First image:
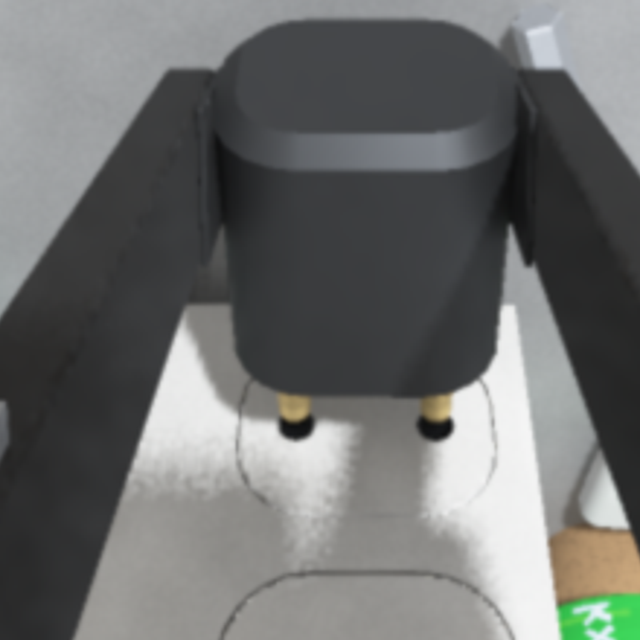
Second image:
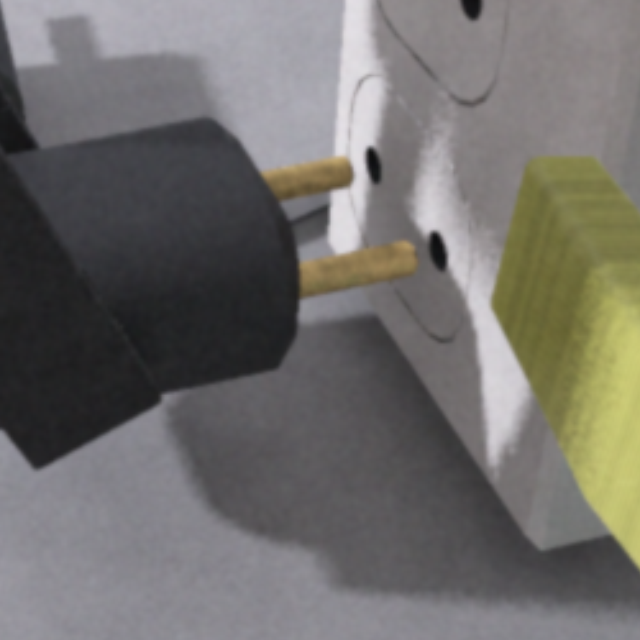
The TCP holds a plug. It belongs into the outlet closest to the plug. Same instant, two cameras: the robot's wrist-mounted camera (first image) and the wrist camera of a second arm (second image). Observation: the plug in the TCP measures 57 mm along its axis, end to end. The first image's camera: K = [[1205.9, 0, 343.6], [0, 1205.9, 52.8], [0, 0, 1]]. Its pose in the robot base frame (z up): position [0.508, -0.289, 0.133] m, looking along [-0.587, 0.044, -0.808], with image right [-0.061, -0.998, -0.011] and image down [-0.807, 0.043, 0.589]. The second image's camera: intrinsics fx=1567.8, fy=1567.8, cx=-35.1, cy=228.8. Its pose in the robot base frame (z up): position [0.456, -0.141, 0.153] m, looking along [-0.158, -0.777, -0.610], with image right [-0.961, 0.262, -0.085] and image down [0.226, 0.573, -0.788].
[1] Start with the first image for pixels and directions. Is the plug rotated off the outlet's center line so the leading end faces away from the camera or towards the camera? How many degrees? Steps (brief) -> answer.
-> If it were straight, the plug would be seen about 37° from end-on
It's seen about 37° from end-on
Its back end leans 37 - 37 = 0°
Answer: 0°
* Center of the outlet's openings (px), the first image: (366, 425)
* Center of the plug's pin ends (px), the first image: (365, 409)
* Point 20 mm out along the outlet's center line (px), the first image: (366, 326)
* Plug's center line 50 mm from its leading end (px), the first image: (366, 122)
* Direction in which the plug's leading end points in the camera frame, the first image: [0.01, 0.81, 0.59]
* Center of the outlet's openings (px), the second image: (404, 206)
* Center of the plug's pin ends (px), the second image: (379, 212)
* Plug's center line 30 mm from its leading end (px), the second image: (152, 259)
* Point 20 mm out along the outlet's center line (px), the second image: (254, 237)
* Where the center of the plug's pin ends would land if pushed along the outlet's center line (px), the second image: (404, 207)
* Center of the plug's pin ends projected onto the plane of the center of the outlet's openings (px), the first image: (365, 425)
